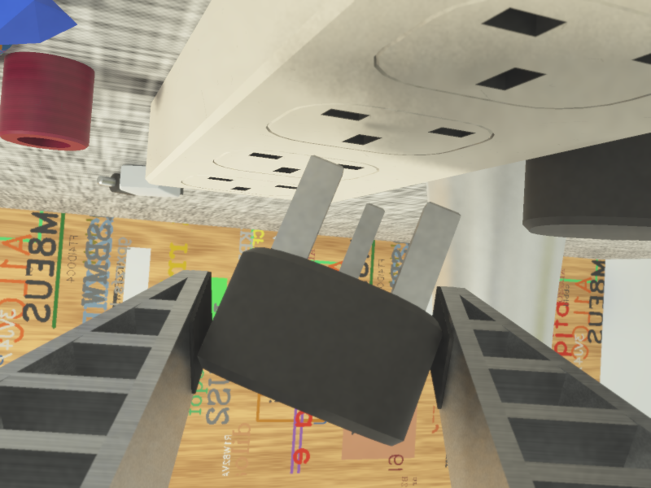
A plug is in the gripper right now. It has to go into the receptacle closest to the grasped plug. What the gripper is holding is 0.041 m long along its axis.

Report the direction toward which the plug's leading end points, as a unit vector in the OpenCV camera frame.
[0.37, -0.91, 0.20]

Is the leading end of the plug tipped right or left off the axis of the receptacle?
Right

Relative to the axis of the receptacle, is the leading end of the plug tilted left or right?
Right

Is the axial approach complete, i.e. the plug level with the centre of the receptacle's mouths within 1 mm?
No

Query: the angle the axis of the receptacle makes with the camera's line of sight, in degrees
77

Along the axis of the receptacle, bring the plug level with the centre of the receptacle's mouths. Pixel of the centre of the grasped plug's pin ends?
[383, 131]

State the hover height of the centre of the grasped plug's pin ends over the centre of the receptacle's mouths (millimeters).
13.5

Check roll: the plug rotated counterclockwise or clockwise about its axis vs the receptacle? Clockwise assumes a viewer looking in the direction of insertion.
Counterclockwise

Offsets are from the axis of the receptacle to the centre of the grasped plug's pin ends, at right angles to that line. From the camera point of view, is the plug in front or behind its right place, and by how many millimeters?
In front, 2.3 mm

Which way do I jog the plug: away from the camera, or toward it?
away

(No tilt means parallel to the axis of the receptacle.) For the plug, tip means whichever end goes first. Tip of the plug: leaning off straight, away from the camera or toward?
Away

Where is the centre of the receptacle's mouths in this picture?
[377, 133]

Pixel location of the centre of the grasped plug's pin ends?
[378, 200]
